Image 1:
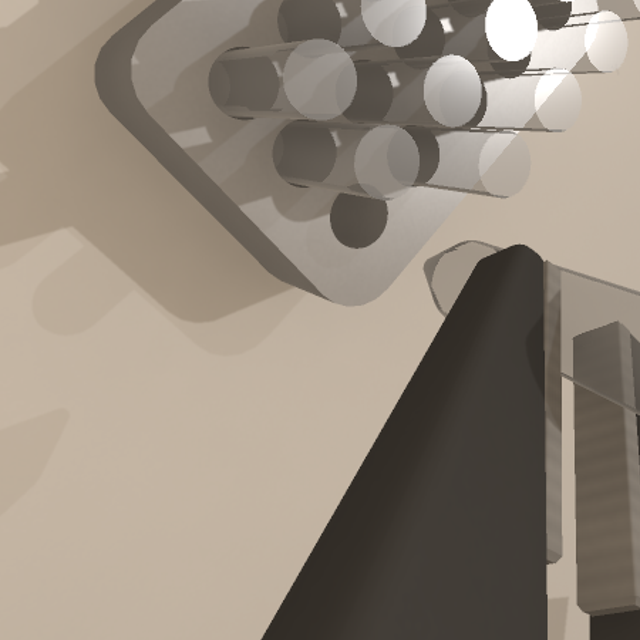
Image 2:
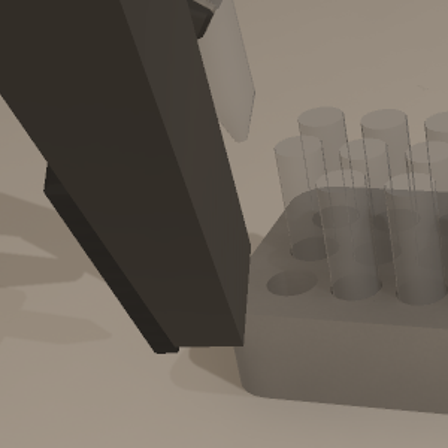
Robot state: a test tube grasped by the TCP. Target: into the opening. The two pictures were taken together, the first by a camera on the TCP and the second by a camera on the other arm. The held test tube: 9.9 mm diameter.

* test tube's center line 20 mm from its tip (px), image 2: (216, 42)
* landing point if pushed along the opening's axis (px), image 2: (266, 273)
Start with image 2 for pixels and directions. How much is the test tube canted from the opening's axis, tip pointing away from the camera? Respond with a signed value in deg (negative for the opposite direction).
-5
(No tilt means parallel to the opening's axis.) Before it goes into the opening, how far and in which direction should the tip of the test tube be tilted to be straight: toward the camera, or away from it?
5° away from the camera
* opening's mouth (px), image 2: (292, 282)
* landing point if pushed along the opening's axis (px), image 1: (320, 235)
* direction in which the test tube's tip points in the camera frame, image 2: [0.15, 0.84, 0.52]
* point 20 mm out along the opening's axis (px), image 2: (277, 196)
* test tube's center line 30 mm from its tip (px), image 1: (583, 328)
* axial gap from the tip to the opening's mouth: 30.8 mm
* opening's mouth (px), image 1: (359, 215)
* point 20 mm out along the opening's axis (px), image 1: (429, 231)
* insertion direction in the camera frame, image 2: [0.08, 0.81, 0.58]
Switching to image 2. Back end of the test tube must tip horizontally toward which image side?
Right
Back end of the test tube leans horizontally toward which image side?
Left
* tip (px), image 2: (241, 139)
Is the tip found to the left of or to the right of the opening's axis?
left
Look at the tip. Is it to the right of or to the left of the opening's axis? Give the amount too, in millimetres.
left, 4.9 mm
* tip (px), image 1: (431, 266)
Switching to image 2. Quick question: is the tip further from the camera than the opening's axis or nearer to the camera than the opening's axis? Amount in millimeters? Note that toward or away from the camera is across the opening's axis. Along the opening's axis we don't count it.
further, 5.5 mm
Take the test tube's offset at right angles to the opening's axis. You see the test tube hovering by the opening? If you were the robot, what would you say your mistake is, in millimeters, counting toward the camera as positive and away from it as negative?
-5.5 mm
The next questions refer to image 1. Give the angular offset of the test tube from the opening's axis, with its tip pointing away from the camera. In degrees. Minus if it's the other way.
5
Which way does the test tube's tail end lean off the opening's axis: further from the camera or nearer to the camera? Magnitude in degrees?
nearer, 5 degrees
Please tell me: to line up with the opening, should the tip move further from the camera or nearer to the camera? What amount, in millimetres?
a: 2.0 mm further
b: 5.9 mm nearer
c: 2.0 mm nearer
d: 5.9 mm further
d
